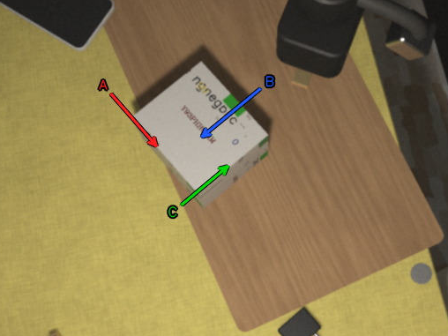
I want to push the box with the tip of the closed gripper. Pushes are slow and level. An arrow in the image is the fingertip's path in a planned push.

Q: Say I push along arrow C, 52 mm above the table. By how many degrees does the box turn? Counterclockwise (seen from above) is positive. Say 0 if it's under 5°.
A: 34
